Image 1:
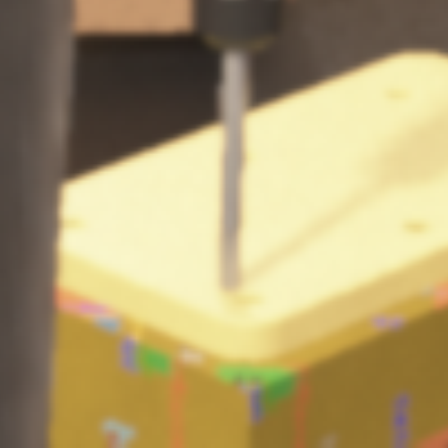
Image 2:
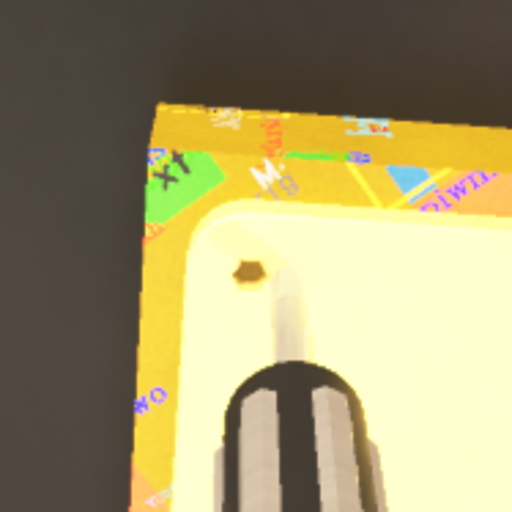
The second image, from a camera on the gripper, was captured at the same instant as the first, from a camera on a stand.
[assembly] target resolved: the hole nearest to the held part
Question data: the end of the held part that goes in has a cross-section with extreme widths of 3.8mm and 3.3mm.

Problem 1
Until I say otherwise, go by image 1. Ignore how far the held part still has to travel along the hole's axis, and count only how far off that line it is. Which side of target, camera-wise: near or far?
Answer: Far.
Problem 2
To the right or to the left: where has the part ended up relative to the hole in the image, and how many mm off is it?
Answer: To the left, 3.1 mm
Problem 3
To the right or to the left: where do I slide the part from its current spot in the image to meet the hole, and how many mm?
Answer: To the right, 3.1 mm
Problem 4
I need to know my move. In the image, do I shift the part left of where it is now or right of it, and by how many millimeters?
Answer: Right of it, 3.1 mm
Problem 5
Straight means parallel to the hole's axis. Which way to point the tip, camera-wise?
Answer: Away from the camera.
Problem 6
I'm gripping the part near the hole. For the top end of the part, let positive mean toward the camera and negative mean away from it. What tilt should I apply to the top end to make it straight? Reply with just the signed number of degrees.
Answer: 2
